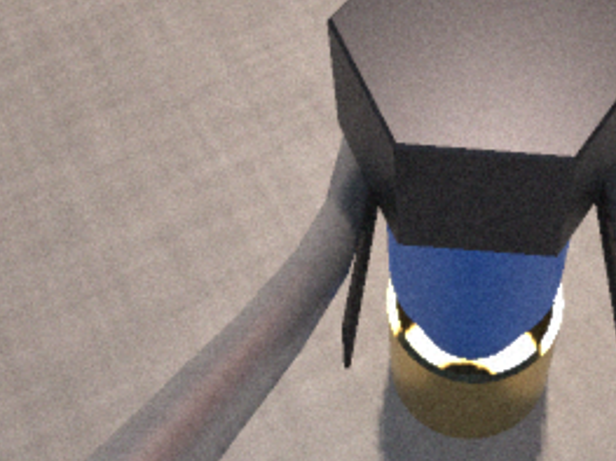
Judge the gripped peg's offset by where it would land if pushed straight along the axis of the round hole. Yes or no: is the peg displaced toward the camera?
Yes
